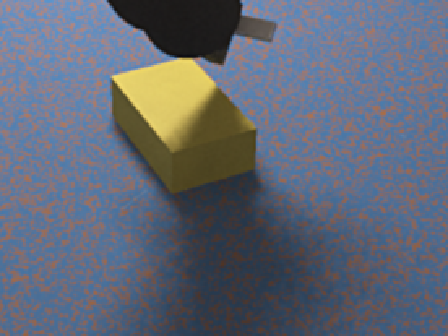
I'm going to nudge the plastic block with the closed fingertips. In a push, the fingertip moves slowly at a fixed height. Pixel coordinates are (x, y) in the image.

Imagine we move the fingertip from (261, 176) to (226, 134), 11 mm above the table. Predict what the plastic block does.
It slides, and turns counterclockwise by about 10° (seen from above).
